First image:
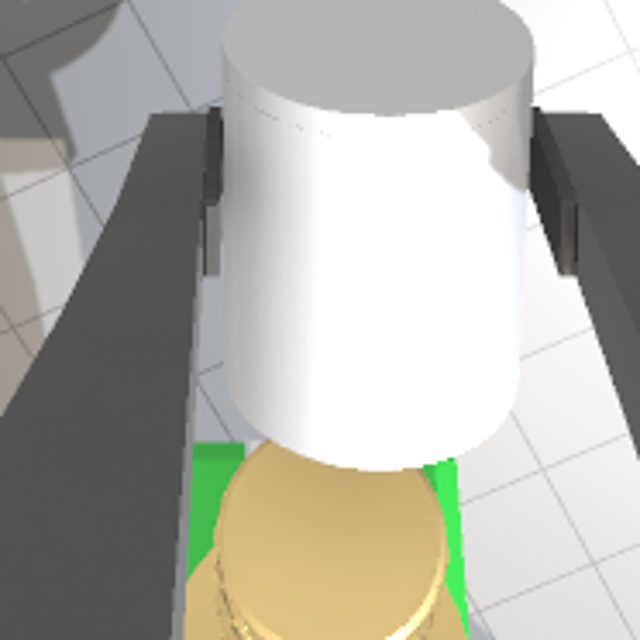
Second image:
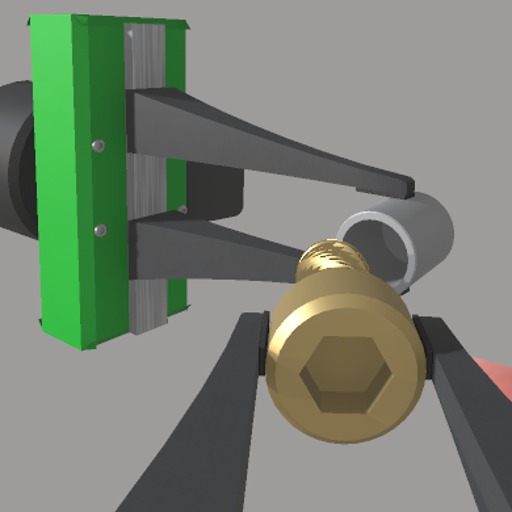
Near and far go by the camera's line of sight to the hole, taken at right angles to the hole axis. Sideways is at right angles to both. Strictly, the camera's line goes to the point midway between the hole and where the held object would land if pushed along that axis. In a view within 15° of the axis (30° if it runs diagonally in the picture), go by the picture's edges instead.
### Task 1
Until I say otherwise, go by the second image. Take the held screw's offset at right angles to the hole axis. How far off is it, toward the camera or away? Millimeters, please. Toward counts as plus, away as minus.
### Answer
-8.0 mm
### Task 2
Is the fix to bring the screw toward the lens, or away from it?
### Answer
Toward the lens, 8.0 mm.
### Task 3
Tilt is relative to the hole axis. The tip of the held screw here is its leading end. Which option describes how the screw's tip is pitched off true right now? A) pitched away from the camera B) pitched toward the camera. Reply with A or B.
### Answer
A
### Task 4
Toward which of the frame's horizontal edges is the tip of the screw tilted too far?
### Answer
Toward the top edge
